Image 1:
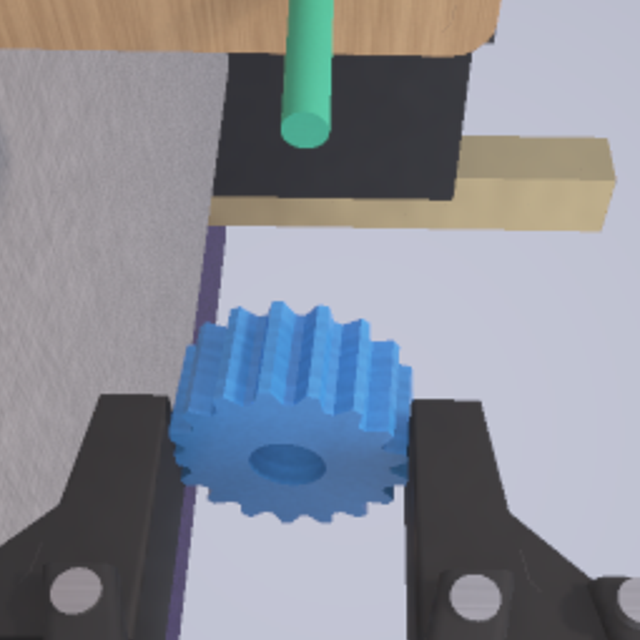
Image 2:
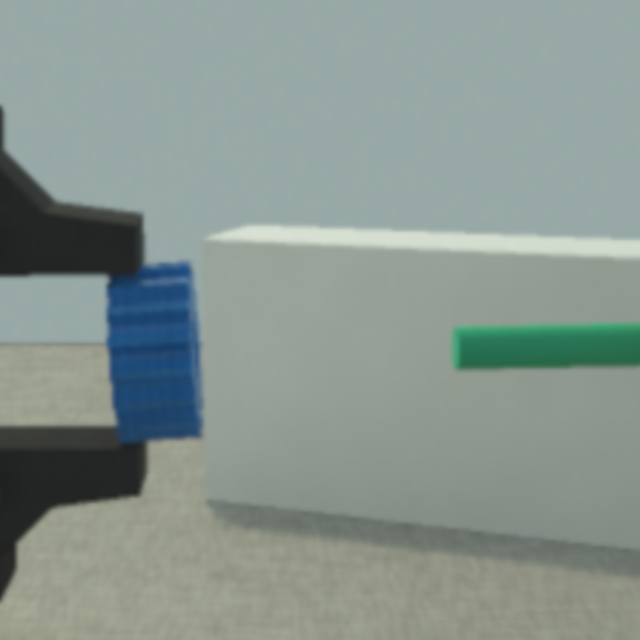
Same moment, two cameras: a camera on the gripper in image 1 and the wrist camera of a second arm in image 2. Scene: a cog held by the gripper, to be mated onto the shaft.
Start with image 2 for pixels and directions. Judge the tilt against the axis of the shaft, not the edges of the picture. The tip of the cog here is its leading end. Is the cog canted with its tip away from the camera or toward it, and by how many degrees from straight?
Tip toward the camera, 6°

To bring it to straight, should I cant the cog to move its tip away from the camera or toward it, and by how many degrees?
Tip away from the camera, 6°

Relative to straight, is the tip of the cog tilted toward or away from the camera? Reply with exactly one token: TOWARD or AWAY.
TOWARD

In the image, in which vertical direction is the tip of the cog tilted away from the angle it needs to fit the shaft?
Up
